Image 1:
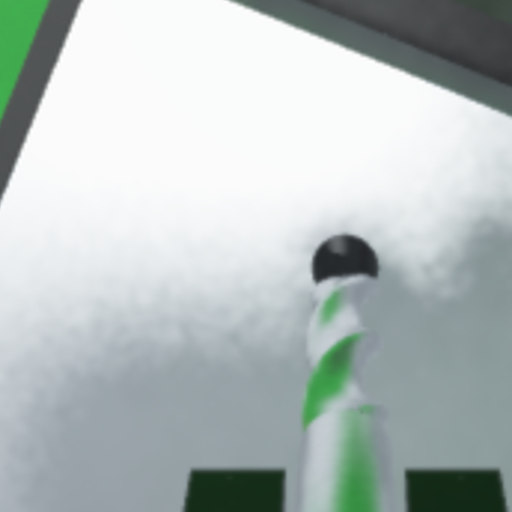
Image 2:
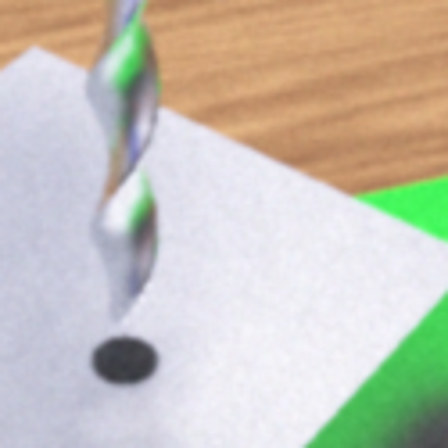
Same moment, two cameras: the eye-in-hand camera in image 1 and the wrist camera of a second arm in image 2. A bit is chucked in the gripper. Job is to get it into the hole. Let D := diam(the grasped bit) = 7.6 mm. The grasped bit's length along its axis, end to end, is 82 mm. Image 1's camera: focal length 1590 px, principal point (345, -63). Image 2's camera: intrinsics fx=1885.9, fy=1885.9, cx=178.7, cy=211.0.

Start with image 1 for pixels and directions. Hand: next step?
It's lined up and straight, so guide it straight in.
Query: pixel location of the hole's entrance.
(345, 267)
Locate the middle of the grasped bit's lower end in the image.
(345, 291)
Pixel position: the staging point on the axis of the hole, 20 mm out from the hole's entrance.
(345, 320)
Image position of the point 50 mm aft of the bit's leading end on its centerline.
(345, 476)
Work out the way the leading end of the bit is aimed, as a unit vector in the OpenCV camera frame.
[0.00, -0.06, 1.00]
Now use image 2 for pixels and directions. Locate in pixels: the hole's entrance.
(125, 360)
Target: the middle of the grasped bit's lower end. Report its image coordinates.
(124, 300)
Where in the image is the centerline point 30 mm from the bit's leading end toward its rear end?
(122, 83)
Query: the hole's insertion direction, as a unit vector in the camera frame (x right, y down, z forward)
[-0.01, 0.75, 0.67]
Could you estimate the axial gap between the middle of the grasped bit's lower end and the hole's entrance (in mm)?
9 mm
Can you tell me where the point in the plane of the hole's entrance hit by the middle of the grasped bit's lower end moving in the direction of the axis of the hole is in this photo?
(125, 360)
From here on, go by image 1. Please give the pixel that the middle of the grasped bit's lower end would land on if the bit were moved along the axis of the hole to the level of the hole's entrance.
(344, 267)
